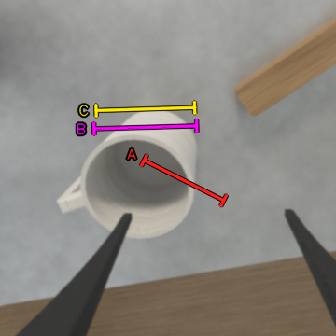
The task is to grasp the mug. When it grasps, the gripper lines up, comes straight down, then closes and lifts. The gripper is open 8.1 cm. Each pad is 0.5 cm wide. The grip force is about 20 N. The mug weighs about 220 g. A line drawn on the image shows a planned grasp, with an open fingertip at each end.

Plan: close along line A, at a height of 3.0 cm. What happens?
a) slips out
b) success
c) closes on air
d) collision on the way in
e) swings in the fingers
b
